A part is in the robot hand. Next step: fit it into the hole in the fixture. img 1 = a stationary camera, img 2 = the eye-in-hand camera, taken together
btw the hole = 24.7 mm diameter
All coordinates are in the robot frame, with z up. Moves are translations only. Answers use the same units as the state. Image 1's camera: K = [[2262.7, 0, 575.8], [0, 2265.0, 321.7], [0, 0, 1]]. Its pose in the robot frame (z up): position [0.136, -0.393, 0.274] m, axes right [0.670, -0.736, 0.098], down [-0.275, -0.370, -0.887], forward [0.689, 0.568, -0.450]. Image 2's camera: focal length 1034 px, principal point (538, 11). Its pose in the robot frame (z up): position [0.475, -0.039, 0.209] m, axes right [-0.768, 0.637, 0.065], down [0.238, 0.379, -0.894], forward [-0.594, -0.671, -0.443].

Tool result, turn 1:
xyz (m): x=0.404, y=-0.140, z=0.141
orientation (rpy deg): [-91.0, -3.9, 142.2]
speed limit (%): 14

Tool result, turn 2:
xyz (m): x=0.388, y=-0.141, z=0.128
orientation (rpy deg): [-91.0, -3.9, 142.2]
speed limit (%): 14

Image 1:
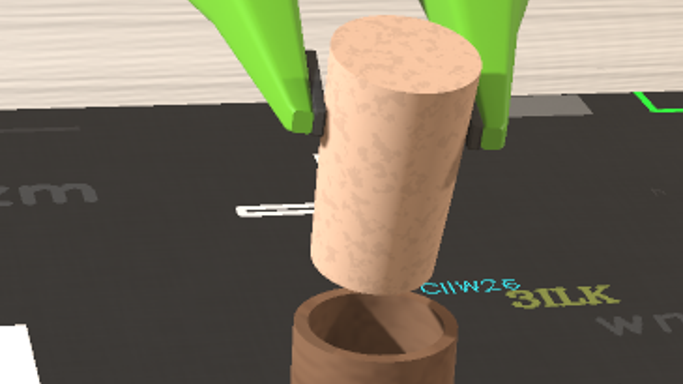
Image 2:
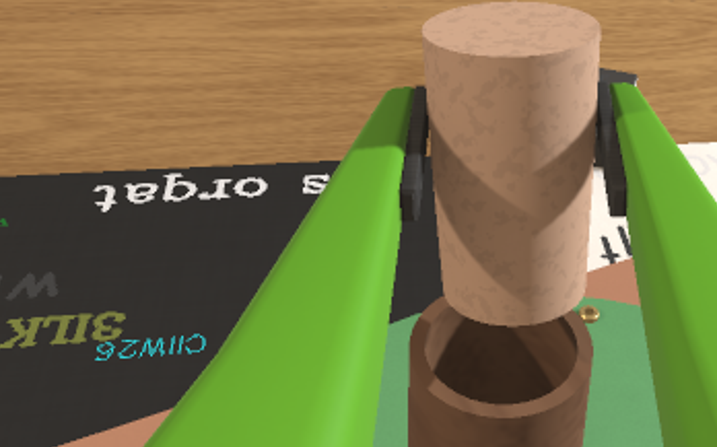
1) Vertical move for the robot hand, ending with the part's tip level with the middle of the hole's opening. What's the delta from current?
x=0.000, y=0.000, z=-0.013
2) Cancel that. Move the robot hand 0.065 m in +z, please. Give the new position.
x=0.388, y=-0.141, z=0.193
